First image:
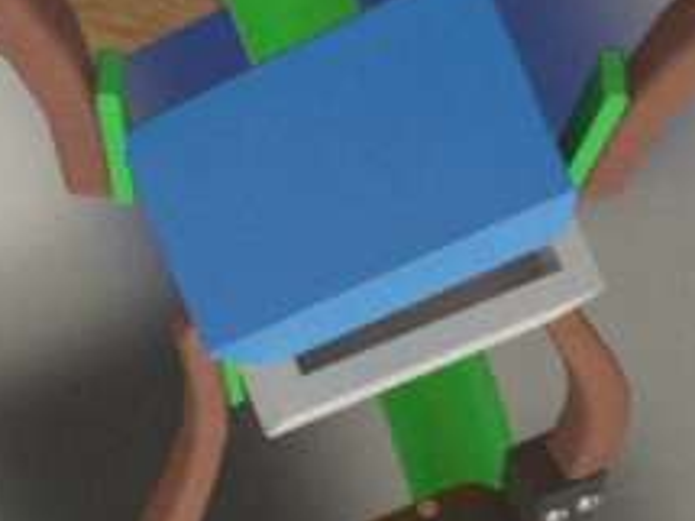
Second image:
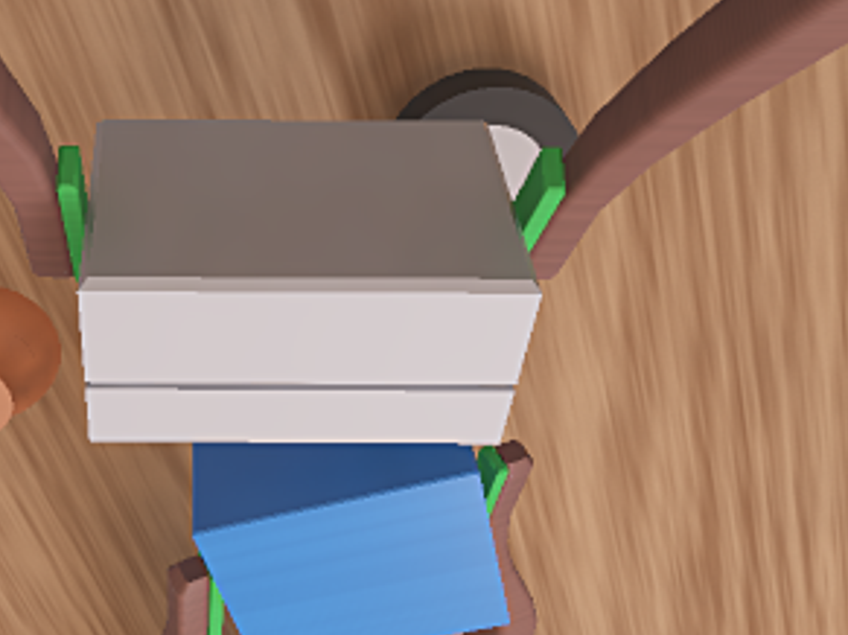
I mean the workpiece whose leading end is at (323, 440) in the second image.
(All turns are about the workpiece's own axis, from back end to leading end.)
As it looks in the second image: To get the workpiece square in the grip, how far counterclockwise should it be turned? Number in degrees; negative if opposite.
23
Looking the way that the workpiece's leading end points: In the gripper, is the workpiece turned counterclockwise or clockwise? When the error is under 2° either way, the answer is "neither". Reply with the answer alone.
Counterclockwise
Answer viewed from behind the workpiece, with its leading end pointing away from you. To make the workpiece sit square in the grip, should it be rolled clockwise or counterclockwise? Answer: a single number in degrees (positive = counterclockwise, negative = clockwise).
-23
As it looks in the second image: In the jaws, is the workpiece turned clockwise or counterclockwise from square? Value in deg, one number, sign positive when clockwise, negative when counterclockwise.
23
